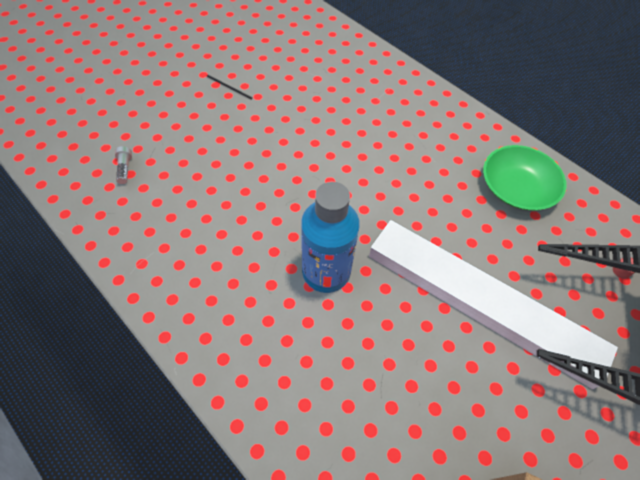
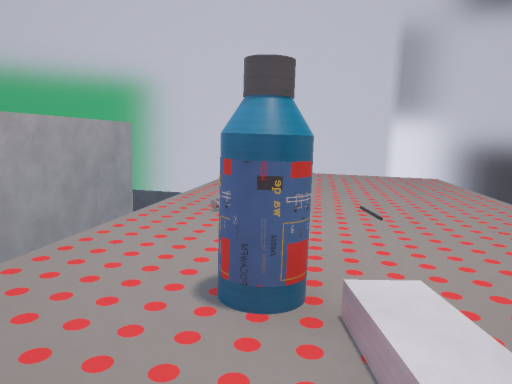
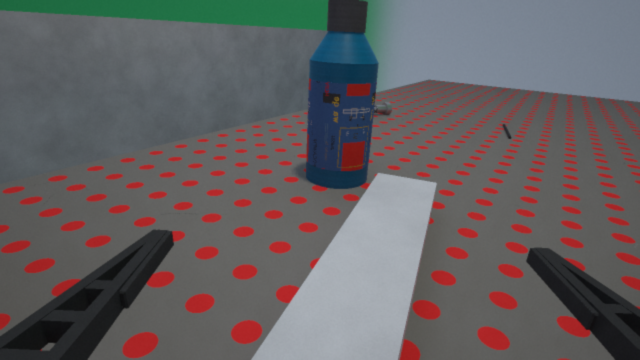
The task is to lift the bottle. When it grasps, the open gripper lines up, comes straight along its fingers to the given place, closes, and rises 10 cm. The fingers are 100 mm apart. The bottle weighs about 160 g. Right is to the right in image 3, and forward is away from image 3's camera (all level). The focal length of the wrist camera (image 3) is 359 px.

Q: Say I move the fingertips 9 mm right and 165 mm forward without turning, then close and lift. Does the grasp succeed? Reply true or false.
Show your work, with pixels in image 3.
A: Open fingertips: (275, 115) and (415, 122)
Their height above the table: 56 mm
Way in: clear.
Between the pads: nothing. They close 4 mm short of it.
Answer: false

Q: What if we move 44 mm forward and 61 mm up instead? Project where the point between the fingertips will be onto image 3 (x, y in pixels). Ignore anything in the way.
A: (354, 16)

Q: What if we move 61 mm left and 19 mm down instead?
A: (141, 291)
